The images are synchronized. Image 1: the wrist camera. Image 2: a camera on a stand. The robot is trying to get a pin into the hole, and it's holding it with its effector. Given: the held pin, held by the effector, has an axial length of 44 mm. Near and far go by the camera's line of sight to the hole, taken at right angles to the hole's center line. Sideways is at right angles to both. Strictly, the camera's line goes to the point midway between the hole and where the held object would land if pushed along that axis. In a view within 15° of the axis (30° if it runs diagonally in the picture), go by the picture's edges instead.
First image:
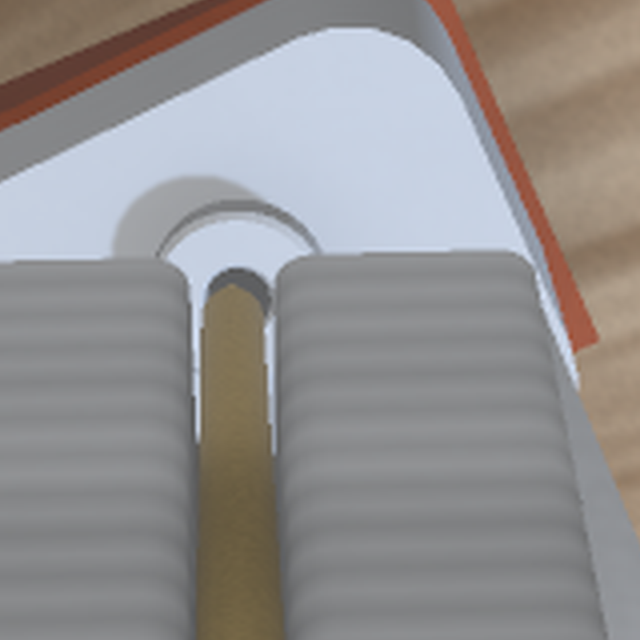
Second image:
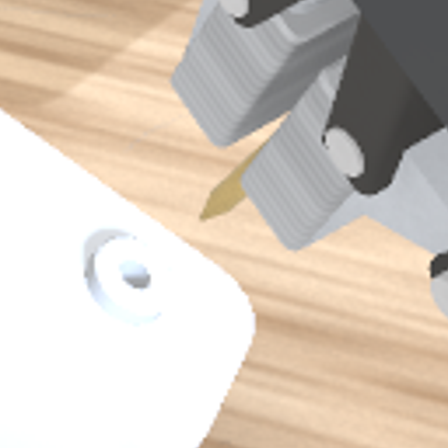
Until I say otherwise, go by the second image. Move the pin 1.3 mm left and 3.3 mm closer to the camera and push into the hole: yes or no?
No. Swing the pin's rear end 3 degrees left and 2 degrees farther from the camera, pivoting on its tip. Then make that move, and guide it straight in.
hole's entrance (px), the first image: [237, 301]
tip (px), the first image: [231, 288]
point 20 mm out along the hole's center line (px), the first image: [210, 440]
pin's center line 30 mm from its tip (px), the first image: [238, 567]
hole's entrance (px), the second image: [136, 273]
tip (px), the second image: [201, 219]
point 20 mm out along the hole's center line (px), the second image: [227, 170]
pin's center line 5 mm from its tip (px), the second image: [225, 196]
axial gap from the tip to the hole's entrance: 9.1 mm
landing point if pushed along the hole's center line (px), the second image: [160, 264]
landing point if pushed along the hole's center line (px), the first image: [242, 236]
